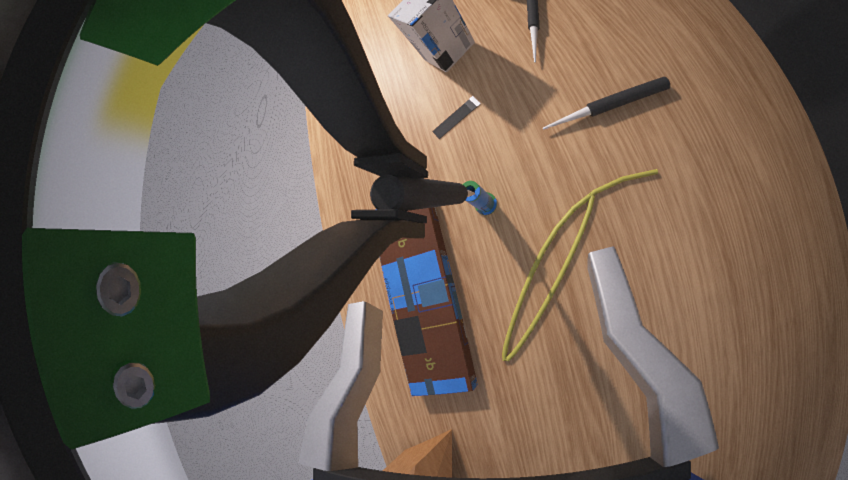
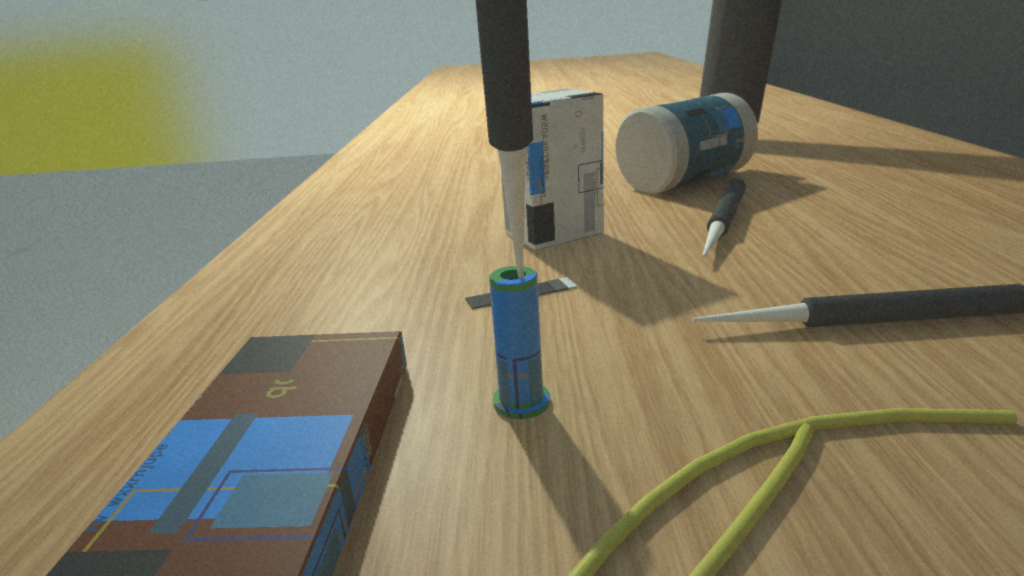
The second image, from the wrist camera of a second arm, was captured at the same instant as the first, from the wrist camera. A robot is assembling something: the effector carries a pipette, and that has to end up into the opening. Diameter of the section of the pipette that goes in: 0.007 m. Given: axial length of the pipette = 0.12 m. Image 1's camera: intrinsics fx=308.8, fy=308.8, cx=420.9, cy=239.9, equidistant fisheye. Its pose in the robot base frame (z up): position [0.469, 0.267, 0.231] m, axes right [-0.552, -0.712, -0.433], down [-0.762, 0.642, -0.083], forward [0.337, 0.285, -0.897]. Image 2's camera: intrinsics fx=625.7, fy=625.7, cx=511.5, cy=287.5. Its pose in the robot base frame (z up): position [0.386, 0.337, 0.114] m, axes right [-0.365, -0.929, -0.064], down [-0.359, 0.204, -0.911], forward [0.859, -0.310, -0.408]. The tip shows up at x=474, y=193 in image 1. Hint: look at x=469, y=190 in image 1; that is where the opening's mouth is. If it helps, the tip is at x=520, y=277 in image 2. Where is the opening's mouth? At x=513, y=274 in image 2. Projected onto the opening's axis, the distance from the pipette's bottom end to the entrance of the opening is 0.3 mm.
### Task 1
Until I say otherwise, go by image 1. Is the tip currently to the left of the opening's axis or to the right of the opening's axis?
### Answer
Right
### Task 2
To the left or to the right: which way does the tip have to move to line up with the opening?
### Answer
Left
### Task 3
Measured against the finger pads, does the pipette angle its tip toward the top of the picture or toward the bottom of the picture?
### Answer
Up
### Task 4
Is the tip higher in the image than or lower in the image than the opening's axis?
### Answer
Lower
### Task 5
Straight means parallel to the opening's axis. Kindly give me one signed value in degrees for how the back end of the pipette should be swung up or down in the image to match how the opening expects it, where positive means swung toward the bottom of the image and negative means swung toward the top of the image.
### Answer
-13.2°
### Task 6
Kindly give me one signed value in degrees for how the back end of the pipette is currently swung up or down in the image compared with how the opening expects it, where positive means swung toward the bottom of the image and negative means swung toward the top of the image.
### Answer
+13.2°
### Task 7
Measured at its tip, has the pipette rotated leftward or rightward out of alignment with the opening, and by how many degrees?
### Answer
Leftward, 3.6°
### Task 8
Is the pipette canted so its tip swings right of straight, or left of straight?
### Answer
Left
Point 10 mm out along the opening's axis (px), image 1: x=464, y=187
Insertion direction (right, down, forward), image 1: [0.43, 0.08, 0.90]
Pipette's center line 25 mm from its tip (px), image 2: x=515, y=200
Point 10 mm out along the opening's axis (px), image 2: x=510, y=241
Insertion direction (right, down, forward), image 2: [0.06, 0.91, 0.41]
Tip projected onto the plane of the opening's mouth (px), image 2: x=520, y=278
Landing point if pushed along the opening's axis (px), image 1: x=474, y=193
